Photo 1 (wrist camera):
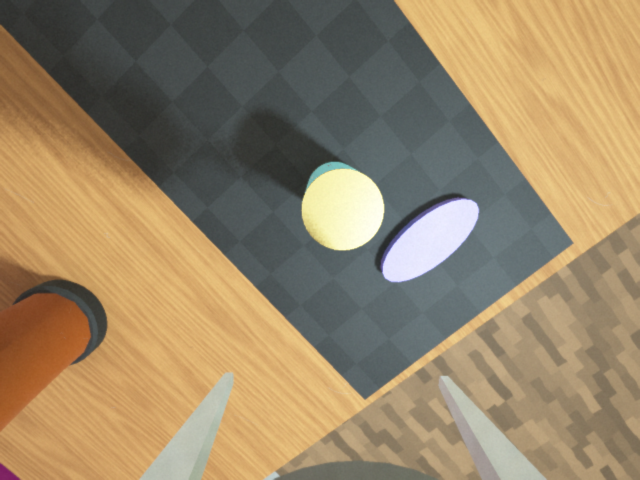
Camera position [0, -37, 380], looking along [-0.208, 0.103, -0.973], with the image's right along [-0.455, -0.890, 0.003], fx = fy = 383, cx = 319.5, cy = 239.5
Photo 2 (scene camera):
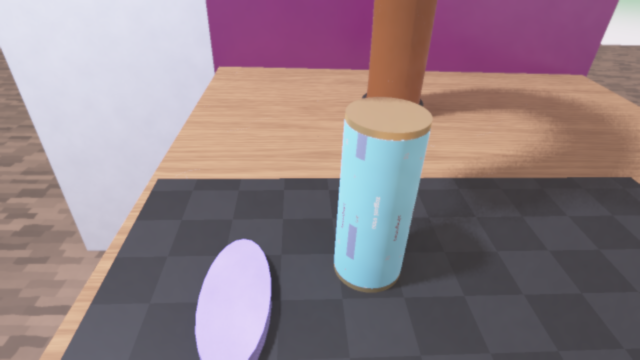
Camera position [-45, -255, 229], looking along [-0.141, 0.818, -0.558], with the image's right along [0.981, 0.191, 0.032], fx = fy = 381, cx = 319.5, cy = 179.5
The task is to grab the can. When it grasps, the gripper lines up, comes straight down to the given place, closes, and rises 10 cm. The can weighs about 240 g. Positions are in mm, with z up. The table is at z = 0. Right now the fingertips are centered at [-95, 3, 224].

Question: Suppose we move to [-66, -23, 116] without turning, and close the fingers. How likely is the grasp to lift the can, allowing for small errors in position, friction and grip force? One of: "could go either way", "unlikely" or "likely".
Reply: unlikely
